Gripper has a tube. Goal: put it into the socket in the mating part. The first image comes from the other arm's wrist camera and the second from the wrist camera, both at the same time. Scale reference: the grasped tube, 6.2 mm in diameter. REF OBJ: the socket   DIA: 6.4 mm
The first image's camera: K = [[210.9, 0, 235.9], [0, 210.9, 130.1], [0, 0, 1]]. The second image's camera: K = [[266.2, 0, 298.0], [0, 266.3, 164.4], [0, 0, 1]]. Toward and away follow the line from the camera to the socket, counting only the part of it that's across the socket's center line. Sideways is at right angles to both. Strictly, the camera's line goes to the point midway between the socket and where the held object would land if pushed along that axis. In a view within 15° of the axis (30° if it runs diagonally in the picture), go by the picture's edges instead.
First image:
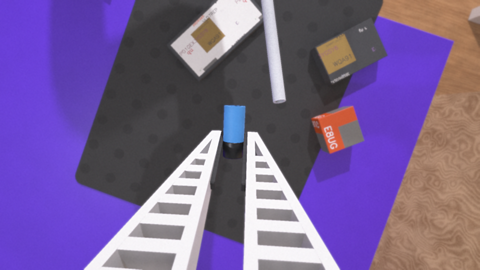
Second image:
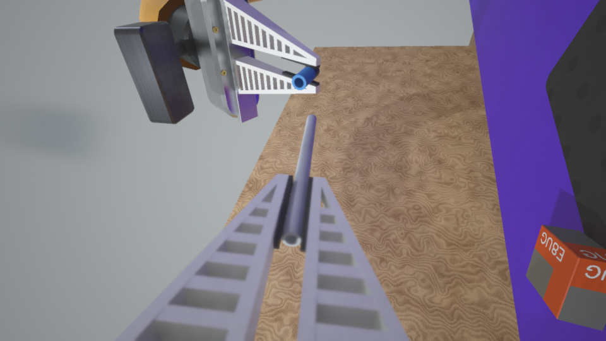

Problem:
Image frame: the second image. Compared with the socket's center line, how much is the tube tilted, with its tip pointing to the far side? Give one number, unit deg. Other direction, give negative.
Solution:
18

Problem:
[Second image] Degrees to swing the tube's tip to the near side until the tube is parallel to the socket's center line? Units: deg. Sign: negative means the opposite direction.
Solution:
18

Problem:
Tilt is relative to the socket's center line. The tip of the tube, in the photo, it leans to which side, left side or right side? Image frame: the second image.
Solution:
left

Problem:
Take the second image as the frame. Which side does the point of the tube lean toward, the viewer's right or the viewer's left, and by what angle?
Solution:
The viewer's left, 8°

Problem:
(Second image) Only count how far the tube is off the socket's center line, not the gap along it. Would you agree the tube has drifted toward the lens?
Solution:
No

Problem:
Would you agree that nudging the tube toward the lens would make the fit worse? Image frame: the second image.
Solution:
No
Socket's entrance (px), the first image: (234, 106)
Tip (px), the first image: (279, 101)
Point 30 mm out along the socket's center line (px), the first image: (237, 37)
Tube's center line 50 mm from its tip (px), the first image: (268, 11)
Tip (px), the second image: (311, 118)
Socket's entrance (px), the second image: (298, 82)
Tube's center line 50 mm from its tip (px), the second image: (305, 155)
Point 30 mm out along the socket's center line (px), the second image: (276, 102)
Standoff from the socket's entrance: 2.9 mm
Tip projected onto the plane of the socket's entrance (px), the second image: (313, 116)
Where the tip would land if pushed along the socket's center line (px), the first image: (279, 107)

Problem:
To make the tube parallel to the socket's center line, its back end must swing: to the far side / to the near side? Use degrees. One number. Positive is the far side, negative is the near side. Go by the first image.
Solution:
-18

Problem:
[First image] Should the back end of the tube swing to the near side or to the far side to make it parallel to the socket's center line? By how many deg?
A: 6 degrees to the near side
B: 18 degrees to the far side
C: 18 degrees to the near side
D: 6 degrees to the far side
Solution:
C
